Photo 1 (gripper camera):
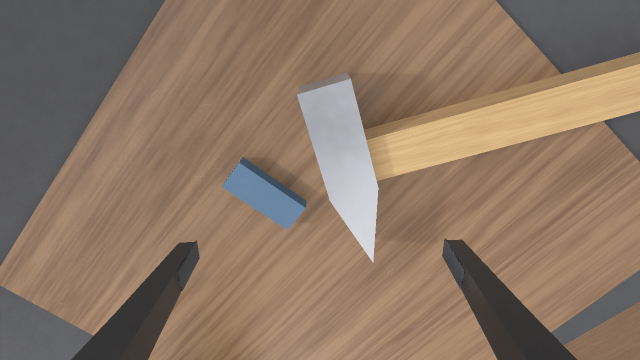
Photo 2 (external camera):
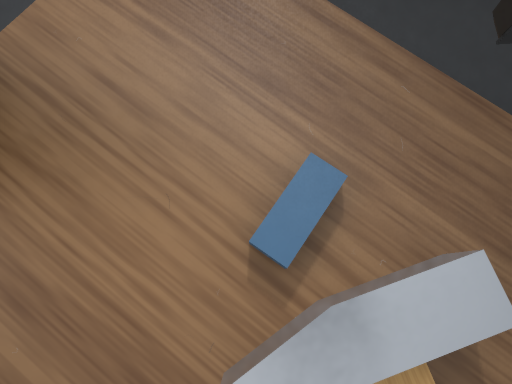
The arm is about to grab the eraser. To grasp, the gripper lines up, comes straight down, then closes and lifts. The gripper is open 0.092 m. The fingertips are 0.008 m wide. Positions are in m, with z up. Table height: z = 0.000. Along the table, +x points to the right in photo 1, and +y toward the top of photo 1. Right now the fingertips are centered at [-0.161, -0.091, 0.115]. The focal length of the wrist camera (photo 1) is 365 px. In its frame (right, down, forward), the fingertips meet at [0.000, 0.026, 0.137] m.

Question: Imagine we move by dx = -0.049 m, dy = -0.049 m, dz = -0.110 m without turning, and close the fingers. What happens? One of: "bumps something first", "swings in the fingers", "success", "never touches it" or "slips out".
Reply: slips out

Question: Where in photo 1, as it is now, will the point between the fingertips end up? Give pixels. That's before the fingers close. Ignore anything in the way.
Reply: [249, 221]

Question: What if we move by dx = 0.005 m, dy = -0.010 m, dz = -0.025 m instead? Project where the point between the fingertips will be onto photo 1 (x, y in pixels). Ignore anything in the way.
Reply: [331, 236]

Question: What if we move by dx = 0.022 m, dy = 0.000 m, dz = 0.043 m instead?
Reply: [404, 338]

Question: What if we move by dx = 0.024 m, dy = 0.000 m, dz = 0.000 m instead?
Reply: [385, 248]
